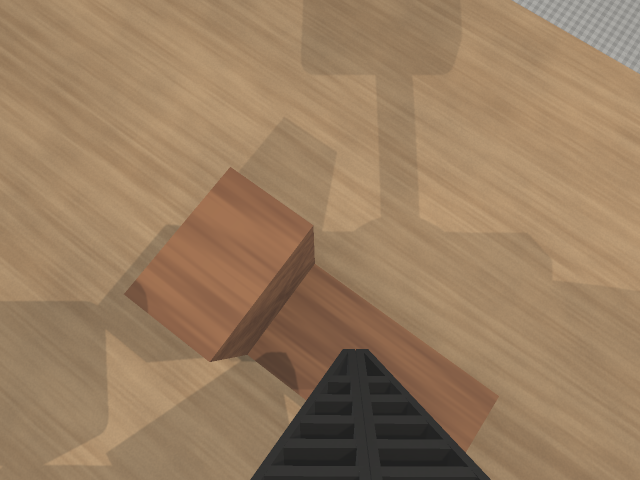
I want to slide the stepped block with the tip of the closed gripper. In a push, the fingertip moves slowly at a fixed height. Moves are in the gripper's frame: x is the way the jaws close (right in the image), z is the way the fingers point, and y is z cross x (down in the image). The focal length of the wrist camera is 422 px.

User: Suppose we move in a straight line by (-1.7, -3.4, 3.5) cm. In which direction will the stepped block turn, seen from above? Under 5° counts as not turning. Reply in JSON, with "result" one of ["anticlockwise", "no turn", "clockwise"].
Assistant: {"result": "anticlockwise"}

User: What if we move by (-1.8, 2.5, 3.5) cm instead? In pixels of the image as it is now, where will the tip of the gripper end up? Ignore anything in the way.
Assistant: (295, 333)

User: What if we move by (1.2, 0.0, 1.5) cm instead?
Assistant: (391, 322)

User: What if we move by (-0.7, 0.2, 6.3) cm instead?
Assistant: (327, 242)

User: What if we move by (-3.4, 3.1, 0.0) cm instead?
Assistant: (241, 430)
